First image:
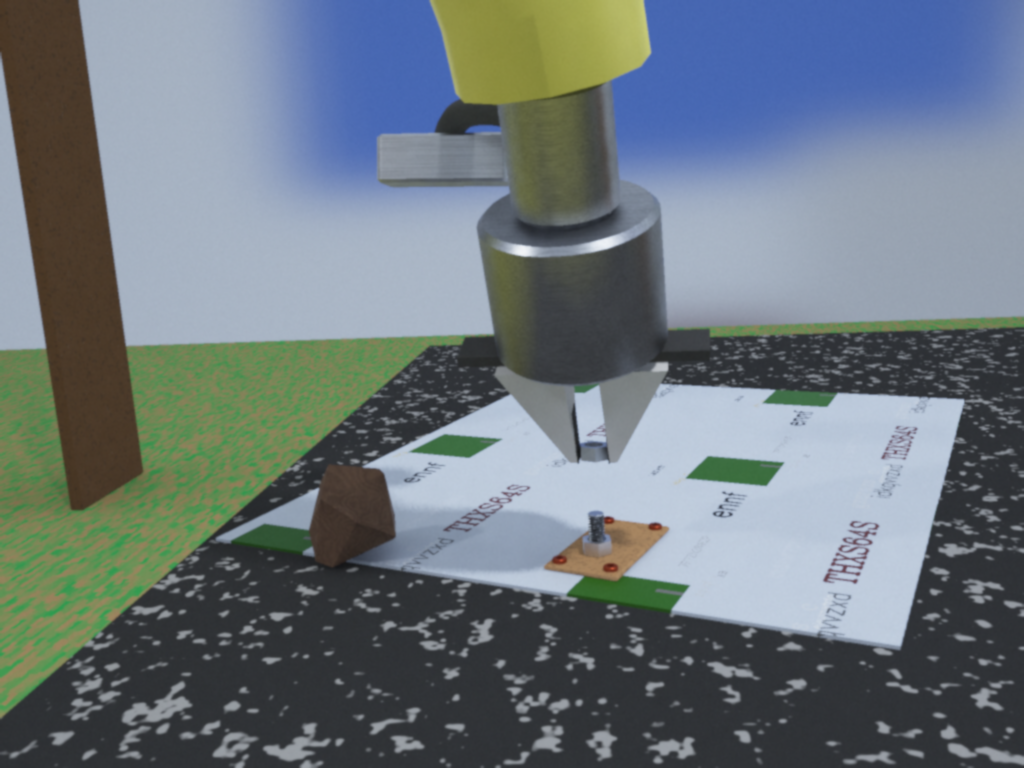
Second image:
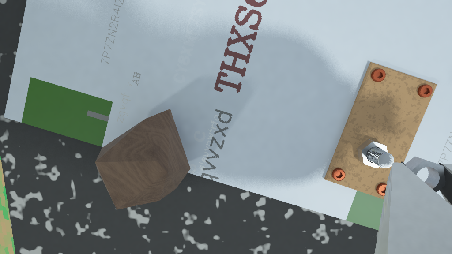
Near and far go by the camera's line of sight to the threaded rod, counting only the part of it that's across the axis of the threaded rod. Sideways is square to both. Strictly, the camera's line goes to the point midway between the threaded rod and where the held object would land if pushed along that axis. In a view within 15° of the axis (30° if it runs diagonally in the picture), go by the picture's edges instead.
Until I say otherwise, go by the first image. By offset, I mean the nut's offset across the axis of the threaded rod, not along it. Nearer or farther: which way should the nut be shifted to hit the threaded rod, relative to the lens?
Nearer
